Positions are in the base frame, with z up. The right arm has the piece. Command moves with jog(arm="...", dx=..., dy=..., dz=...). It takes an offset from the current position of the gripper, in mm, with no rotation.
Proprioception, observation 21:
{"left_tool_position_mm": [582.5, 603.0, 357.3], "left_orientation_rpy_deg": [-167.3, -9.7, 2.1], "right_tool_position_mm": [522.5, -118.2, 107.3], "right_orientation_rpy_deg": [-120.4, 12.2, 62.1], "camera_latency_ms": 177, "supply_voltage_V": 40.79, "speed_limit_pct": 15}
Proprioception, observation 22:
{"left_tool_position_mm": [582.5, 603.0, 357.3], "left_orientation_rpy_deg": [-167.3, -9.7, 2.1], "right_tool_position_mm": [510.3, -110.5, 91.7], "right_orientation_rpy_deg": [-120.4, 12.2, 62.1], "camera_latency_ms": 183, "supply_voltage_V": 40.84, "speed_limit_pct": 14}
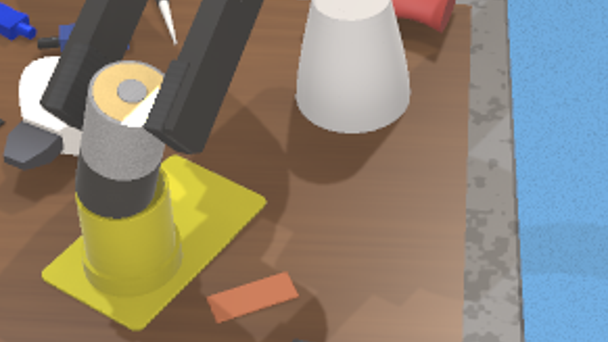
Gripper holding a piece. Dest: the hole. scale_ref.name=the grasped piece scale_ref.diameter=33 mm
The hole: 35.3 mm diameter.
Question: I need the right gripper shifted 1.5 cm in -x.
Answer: jog(arm="right", dx=-15.0, dy=0.0, dz=0.0)
